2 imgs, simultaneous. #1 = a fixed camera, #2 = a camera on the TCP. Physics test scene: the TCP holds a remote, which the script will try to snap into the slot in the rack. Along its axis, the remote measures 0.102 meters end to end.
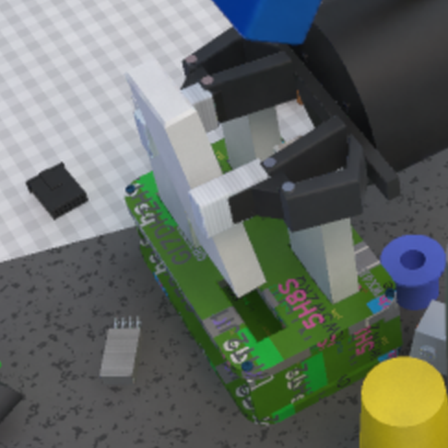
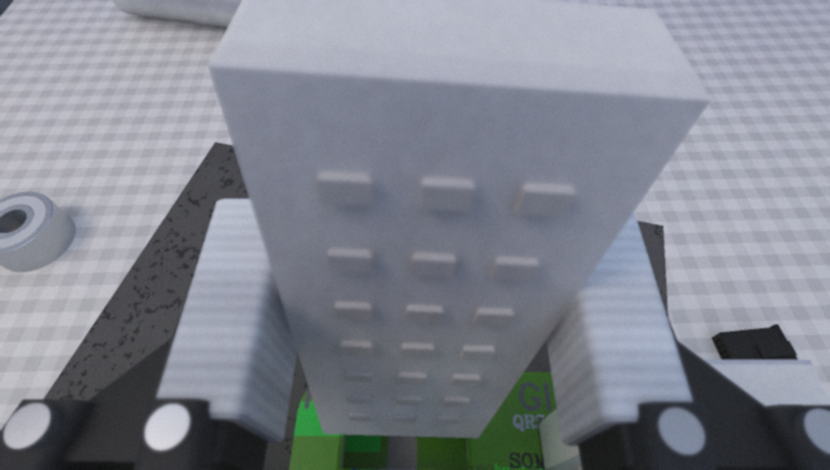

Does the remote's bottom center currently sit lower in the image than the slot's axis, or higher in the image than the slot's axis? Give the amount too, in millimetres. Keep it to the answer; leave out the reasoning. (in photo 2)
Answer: Higher, 3.7 mm

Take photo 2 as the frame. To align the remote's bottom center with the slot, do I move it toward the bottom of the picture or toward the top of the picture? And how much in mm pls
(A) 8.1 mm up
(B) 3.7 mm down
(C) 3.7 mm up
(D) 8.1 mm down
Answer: B

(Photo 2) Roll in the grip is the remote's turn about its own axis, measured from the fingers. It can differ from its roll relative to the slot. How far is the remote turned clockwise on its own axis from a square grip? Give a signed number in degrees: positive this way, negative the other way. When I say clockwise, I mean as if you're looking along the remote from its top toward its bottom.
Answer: -0.2

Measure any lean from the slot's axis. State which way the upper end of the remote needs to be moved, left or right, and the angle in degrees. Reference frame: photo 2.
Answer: Left, 4.9 degrees

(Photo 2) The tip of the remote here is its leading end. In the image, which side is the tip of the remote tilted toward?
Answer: Left

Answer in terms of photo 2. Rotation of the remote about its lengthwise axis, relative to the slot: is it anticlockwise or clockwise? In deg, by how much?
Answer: 0.0°

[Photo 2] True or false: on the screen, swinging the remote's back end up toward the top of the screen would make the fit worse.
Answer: True

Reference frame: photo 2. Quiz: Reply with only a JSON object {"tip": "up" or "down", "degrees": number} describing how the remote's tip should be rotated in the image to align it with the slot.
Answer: {"tip": "up", "degrees": 5.5}

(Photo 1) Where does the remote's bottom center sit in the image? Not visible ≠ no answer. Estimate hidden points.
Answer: (233, 263)

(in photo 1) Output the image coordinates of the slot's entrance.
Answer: (250, 303)

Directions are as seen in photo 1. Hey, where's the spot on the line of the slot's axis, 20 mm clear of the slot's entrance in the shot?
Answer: (244, 275)

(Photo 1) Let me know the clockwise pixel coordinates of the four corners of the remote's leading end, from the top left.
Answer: (204, 245), (225, 233), (262, 283), (240, 296)

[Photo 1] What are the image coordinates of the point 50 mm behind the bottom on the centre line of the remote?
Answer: (199, 184)

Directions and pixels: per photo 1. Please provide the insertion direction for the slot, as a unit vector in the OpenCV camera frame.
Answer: [0.07, 0.63, 0.78]

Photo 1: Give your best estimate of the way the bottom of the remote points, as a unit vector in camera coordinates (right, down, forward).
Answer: [0.20, 0.63, 0.75]

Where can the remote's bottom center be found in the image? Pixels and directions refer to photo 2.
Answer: (401, 410)

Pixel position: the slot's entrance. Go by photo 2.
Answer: (404, 443)

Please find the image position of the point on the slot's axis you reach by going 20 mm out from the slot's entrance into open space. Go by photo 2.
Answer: (402, 432)

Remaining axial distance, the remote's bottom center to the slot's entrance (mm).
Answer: 30.4 mm

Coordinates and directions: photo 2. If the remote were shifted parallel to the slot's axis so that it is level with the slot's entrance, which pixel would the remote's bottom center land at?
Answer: (405, 430)

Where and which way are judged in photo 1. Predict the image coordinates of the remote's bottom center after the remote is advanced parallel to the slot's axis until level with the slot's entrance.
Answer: (243, 306)

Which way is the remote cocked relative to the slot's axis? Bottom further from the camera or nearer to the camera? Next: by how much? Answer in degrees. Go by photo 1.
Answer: Nearer, 3.1°
